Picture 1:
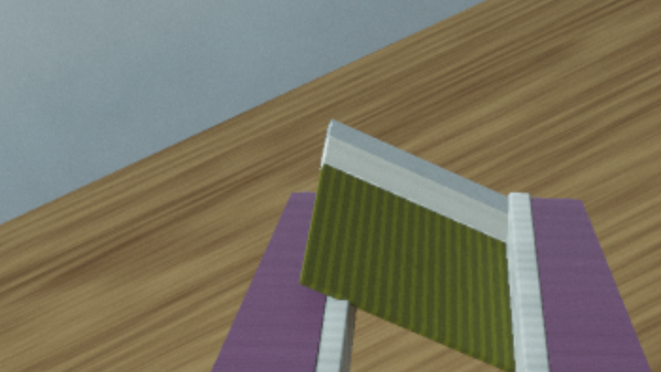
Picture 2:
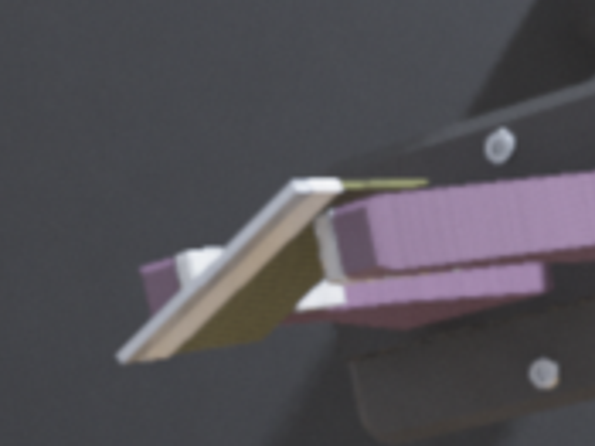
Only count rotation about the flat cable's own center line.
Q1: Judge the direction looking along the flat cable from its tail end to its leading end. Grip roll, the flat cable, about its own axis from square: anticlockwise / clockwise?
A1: clockwise
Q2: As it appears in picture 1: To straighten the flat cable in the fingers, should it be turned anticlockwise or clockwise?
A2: anticlockwise
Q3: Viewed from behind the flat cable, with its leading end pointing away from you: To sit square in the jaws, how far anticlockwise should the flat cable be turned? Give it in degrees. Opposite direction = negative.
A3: 25
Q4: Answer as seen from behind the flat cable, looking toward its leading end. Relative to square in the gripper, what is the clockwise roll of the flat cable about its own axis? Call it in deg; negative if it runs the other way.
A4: 25
